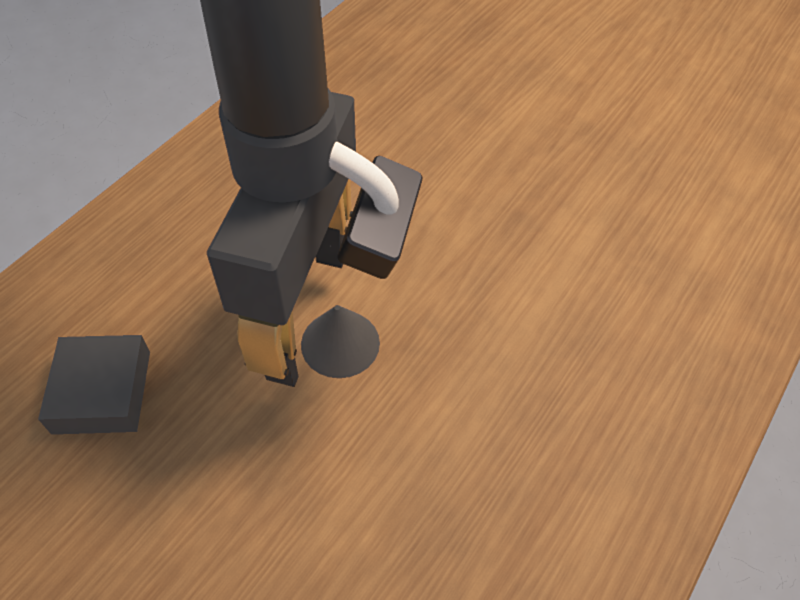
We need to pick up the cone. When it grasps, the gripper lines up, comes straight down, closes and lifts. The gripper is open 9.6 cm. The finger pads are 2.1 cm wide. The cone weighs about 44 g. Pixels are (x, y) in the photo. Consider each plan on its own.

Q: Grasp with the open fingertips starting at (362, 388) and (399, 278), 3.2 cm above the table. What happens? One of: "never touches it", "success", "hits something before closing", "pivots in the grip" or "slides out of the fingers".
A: never touches it

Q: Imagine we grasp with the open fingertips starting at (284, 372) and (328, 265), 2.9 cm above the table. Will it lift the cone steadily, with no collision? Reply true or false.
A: false
